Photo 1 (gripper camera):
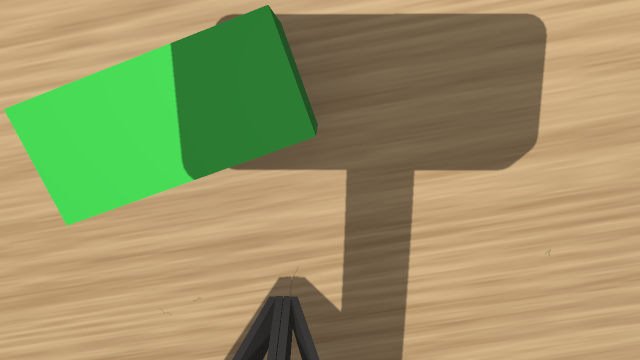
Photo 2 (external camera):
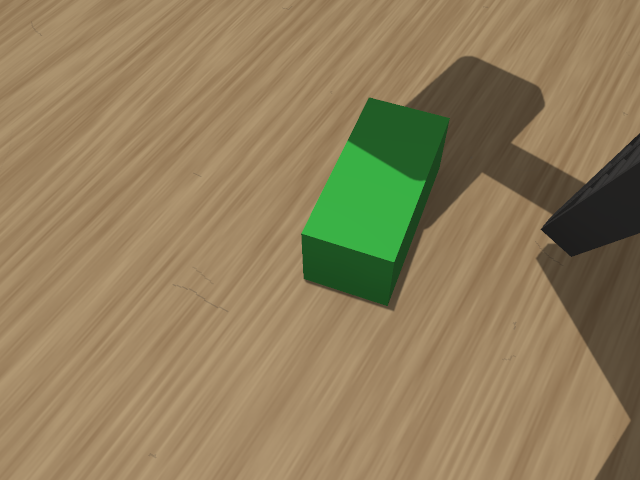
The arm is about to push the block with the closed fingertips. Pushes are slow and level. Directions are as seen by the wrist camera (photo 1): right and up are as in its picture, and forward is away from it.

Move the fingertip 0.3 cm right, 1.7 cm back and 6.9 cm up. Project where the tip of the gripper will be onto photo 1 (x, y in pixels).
(289, 17)

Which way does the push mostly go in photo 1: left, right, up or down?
up

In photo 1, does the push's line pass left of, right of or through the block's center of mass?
Right of it

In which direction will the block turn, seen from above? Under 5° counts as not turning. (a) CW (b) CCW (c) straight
b

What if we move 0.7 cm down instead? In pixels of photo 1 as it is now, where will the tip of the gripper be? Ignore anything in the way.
(284, 337)

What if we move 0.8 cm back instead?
(281, 325)

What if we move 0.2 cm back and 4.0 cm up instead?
(283, 155)
